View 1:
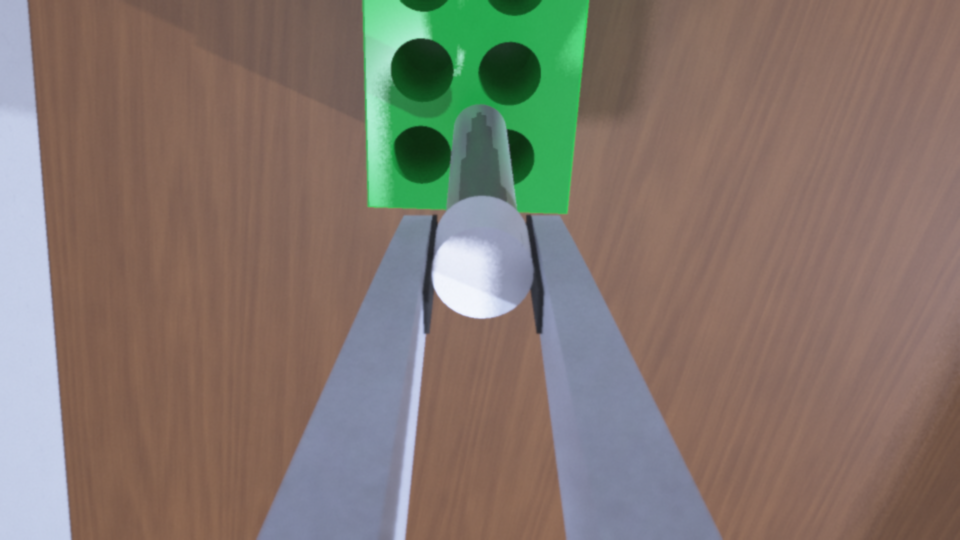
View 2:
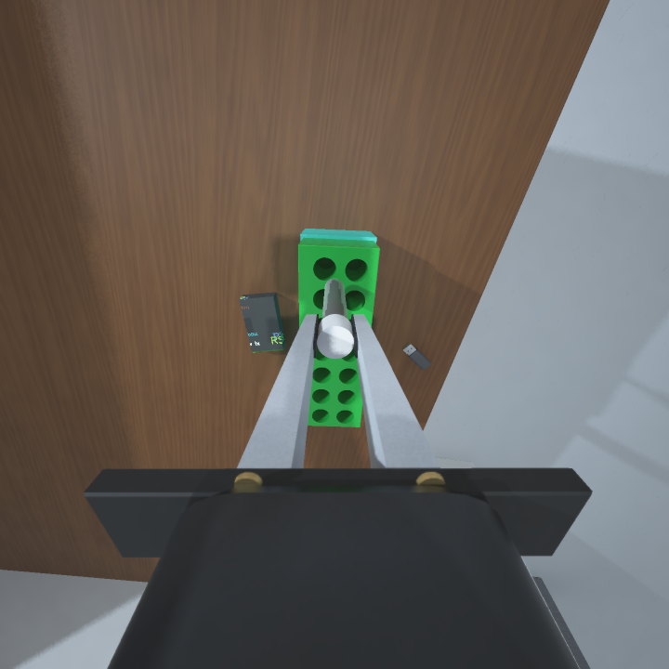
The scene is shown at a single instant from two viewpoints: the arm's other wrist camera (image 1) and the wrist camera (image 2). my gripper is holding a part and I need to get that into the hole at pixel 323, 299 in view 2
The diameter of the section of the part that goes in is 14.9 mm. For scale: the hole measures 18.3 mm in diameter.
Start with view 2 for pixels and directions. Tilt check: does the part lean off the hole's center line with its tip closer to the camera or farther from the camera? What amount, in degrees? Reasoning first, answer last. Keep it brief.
Tip at (334, 287)
50 mm back along its center line: (334, 310)
If it were straight, that would be at (334, 310)
The difference has a component of 0.1 px closer to the camera
At about 1.51 px/mm, that's 0.1 / 1.51 = 0.1 mm
Its back end leans asin(0.1 / 50) = 0° that way
Answer: 0°
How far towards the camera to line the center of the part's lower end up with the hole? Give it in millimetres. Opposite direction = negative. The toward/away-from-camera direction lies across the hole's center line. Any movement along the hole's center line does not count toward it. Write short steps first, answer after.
View 2: tip at (334, 287), hole at (323, 299)
View 1: tip at (479, 129), hole at (509, 74)
Let g be the gap along the axis, d the offset away from view 2's camera, and s the offset to the right in view 2
s ≈ 7.8 mm
In view 2 it looks -10.5 mm out along the axis: 0.33 g + 0.94 d - 0.05 s = -10.5
In view 1 it looks 12.9 mm out along the axis: 0.21 g - 0.93 d - 0.29 s = 12.9
Solving: g = 9.6 mm, d = -14.1 mm
Answer: -14.1
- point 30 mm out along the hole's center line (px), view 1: (515, 99)
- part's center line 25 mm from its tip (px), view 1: (480, 156)
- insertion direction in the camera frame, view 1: [-0.01, -0.44, 0.90]
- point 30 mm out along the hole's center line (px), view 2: (322, 313)
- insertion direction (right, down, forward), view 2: [0.00, -0.44, 0.90]
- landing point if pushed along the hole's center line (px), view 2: (334, 283)
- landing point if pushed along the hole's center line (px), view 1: (479, 120)
